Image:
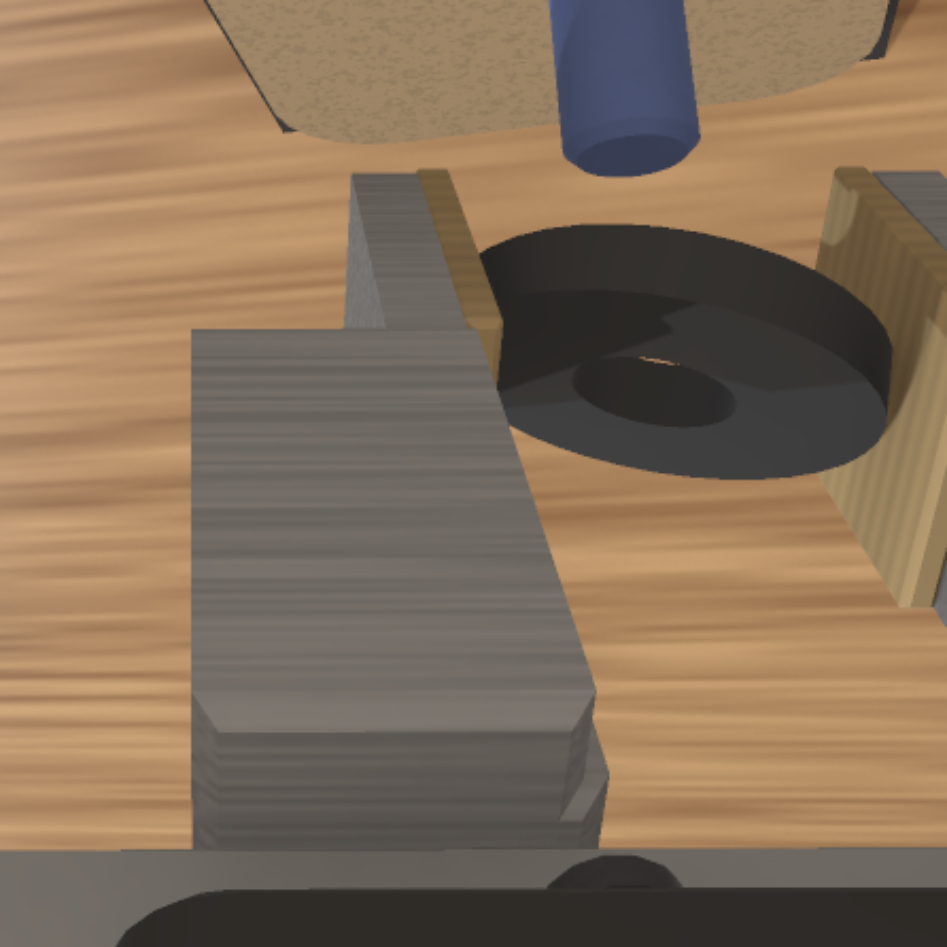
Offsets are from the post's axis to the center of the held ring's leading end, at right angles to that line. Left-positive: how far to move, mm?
0.8 mm
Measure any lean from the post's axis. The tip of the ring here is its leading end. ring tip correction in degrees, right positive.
-13.7
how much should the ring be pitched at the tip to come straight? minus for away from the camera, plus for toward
+10.6°
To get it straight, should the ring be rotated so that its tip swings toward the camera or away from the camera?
Toward the camera
